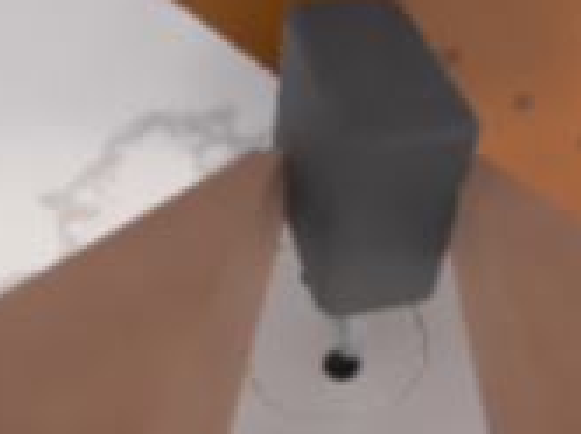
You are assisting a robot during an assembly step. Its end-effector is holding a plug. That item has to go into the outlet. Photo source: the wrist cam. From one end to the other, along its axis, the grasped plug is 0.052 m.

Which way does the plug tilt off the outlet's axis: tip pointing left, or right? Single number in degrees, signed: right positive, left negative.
-7
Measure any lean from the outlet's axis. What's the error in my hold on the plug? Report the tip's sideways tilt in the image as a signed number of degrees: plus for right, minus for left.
-7°
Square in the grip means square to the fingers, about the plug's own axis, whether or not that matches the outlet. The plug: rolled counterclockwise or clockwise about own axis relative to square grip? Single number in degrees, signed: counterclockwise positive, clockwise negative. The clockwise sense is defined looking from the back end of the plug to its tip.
20
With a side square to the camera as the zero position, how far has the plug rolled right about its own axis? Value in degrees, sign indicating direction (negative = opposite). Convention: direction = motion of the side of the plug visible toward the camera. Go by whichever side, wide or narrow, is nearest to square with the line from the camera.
25
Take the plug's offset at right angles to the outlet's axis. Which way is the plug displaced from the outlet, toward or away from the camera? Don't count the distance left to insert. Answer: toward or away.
away
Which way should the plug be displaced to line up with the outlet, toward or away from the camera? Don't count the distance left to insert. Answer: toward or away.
toward
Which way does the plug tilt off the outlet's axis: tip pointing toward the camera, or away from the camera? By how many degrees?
Away, 2°
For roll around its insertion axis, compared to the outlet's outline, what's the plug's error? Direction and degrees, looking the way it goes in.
Counterclockwise 4°
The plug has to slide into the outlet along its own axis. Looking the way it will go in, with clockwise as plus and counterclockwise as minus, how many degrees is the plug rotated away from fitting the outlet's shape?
-4°
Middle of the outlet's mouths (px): (329, 317)
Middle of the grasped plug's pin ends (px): (333, 301)
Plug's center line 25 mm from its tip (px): (352, 196)
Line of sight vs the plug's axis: 39°
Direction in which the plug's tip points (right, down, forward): [-0.14, 0.82, 0.55]
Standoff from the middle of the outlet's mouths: 1.9 mm
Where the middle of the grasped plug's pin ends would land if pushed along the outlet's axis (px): (333, 308)
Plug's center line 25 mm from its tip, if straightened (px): (333, 192)
